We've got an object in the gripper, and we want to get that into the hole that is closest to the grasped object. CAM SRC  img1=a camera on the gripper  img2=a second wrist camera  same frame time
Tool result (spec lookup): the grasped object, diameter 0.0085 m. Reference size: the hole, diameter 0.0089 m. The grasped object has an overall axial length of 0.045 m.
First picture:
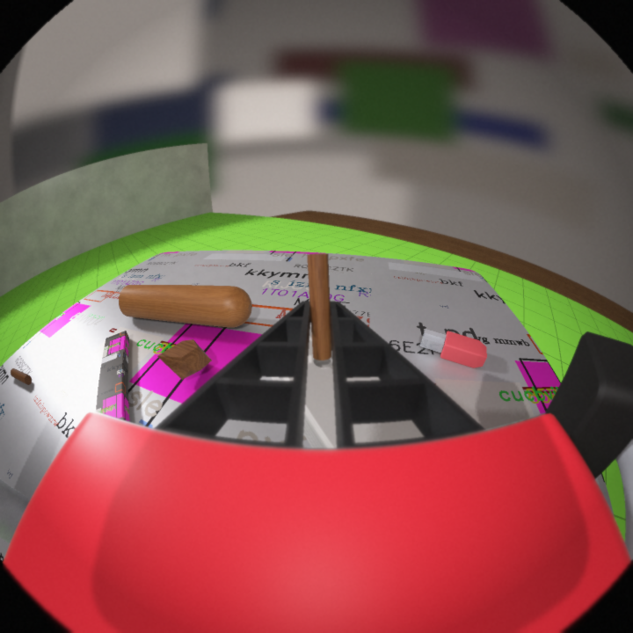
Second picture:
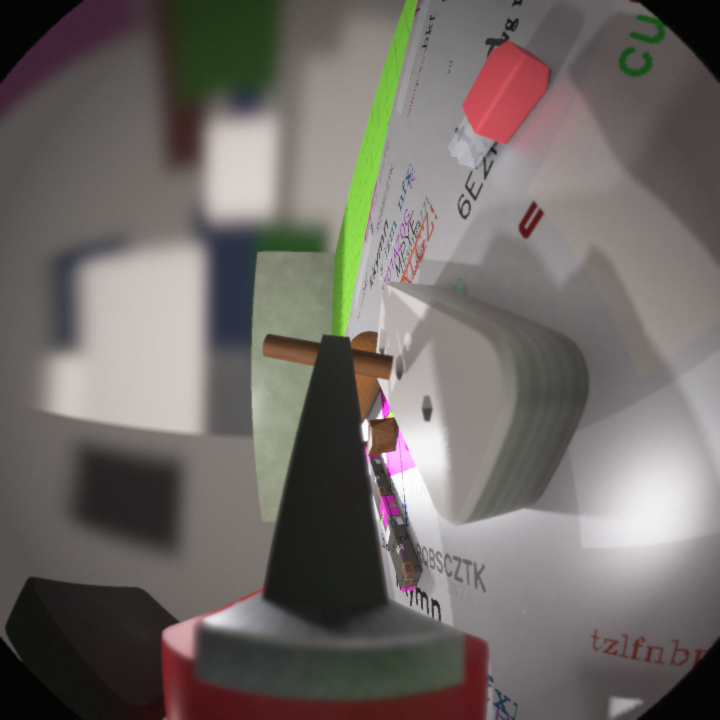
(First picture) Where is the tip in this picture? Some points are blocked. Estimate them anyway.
(322, 356)
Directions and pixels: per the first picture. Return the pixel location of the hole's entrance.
(323, 360)
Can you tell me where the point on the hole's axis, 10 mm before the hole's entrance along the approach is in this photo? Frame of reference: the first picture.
(323, 343)
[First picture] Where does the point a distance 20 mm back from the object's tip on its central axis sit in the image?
(320, 313)
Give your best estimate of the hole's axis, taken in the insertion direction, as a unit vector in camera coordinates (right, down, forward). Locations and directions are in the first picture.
[0.01, 0.85, 0.53]
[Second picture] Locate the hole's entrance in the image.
(399, 366)
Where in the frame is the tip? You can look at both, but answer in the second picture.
(391, 367)
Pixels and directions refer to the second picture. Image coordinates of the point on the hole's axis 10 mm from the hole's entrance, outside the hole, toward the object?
(370, 366)
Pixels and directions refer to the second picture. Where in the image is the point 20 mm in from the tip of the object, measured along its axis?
(334, 357)
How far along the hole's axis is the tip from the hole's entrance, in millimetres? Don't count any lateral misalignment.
2.8 mm
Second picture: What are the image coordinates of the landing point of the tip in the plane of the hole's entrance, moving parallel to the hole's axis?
(398, 368)
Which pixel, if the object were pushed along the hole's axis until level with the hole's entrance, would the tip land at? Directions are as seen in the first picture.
(322, 360)
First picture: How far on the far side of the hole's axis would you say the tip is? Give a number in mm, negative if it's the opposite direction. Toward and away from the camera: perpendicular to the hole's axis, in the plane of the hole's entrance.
0.0
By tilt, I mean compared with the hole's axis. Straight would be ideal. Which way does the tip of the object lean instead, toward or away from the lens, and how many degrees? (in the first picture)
Toward the lens, 14°
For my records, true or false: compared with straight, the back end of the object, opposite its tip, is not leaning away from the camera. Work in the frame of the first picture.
False
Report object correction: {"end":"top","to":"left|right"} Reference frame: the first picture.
{"end":"top","to":"right"}
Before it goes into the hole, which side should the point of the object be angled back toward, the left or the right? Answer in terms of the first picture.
It should be angled back toward the left.
